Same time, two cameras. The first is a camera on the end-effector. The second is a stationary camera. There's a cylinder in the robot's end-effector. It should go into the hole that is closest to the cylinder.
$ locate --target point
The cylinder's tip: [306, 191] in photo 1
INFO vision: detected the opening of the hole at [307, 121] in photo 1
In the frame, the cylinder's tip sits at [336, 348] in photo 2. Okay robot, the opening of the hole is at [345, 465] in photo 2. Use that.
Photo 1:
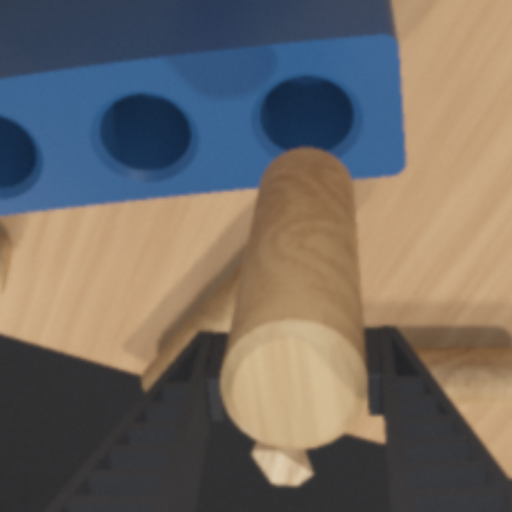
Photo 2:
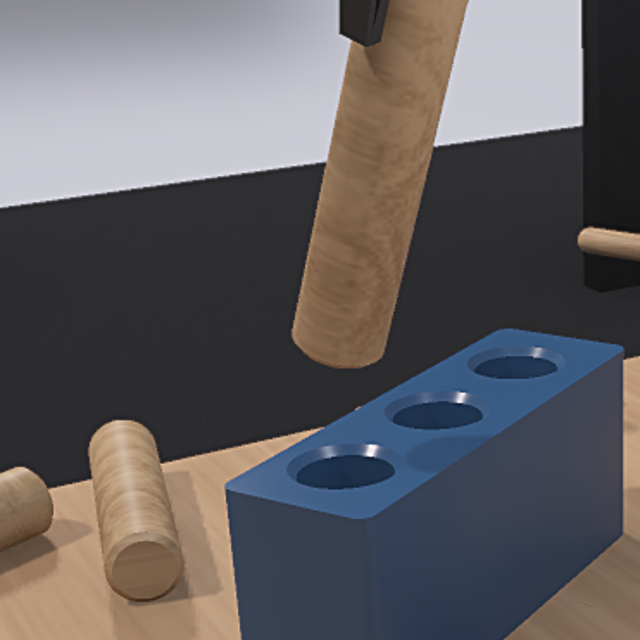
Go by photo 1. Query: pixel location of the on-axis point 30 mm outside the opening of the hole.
[307, 198]
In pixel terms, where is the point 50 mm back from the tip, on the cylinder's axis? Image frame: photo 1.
[300, 284]
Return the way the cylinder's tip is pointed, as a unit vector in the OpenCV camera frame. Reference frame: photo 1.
[-0.02, -0.44, 0.90]
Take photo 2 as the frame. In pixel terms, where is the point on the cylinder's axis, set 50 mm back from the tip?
[384, 132]
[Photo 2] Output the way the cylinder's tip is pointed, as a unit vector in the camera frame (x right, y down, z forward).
[-0.25, 0.81, 0.53]
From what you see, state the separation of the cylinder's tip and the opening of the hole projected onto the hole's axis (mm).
27 mm
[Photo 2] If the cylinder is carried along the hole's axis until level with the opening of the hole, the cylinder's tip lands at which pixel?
[345, 465]
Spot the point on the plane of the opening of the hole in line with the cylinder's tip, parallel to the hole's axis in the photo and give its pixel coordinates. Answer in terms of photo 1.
[306, 121]
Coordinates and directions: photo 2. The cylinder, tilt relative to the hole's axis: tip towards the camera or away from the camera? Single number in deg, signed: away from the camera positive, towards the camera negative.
12
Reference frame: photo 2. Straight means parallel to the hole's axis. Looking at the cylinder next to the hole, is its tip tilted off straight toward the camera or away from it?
Its tip is tilted off away from the camera.
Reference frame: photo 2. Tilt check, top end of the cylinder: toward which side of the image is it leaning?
Right
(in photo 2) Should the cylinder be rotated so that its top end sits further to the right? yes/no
no
